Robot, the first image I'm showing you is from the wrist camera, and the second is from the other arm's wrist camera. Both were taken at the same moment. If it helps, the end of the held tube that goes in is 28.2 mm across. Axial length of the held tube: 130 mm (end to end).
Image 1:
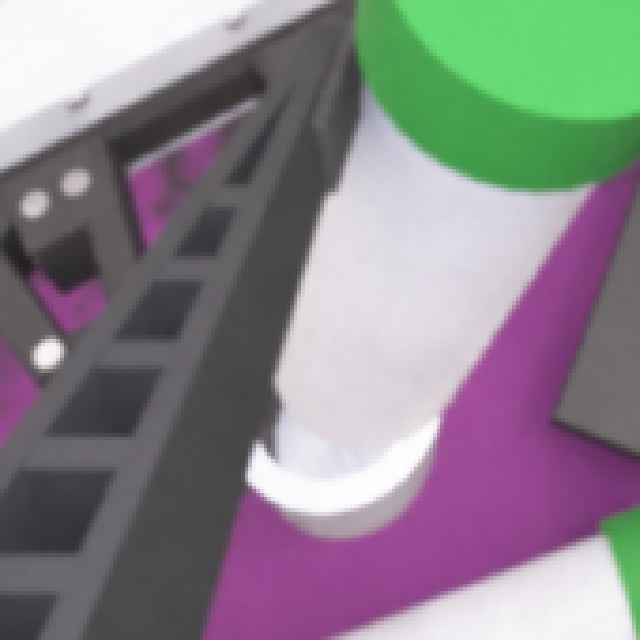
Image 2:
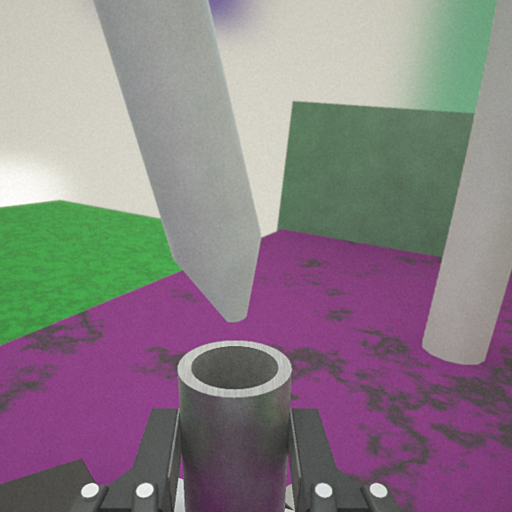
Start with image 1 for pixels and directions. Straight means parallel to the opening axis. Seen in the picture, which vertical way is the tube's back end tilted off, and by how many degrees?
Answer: Up, 10°

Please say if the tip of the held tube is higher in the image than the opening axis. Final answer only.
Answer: no

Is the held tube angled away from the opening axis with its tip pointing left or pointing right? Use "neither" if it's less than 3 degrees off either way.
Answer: left

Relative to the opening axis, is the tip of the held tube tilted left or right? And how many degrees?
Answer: 10 degrees left
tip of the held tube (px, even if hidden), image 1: [343, 404]
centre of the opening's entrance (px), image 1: [335, 388]
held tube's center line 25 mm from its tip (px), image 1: [369, 350]
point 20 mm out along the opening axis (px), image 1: [330, 368]
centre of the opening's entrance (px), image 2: [234, 365]
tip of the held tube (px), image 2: [236, 317]
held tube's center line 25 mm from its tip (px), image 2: [217, 246]
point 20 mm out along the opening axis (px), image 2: [234, 310]
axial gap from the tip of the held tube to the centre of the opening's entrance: 15 mm
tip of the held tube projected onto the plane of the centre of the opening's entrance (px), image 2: [236, 358]
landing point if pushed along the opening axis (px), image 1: [346, 417]
